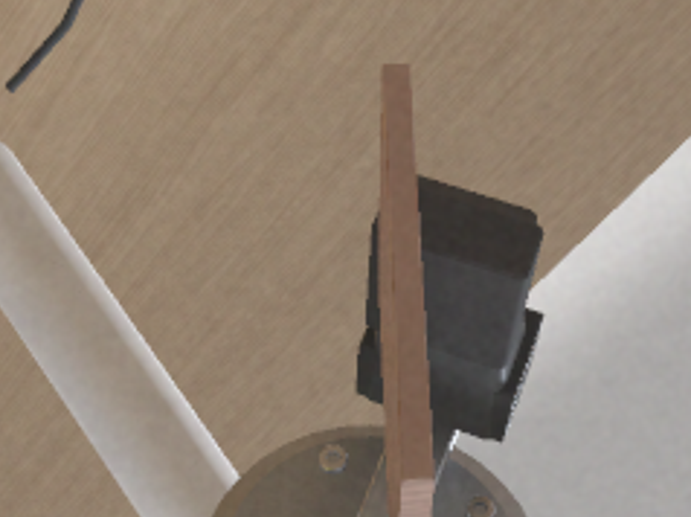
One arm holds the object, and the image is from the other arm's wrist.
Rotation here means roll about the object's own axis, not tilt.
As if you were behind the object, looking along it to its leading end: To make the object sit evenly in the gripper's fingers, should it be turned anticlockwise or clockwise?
Anticlockwise

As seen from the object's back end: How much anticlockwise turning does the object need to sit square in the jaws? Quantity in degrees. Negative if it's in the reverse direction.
21.8

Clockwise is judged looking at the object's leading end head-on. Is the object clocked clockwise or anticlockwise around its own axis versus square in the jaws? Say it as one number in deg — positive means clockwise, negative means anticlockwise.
-21.8

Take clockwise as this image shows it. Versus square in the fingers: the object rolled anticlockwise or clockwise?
Anticlockwise
